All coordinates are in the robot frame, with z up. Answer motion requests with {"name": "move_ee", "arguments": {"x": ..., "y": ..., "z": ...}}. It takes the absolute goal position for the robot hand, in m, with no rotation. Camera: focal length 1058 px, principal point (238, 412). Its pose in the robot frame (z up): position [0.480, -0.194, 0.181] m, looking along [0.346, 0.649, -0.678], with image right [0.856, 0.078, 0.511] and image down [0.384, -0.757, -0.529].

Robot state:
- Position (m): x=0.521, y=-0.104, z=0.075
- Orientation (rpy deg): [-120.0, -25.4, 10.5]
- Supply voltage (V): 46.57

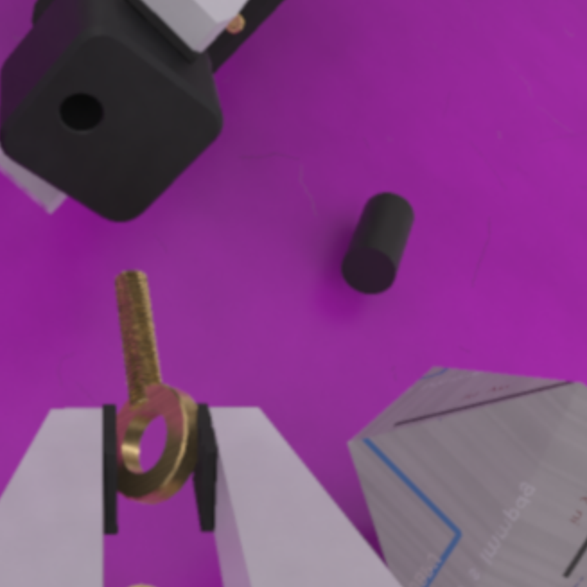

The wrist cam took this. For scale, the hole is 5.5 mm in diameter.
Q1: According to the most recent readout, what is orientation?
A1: [-120.0, -25.4, 10.5]
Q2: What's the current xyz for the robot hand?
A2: x=0.521, y=-0.104, z=0.075
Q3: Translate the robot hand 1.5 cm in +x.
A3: {"name": "move_ee", "arguments": {"x": 0.536, "y": -0.104, "z": 0.075}}
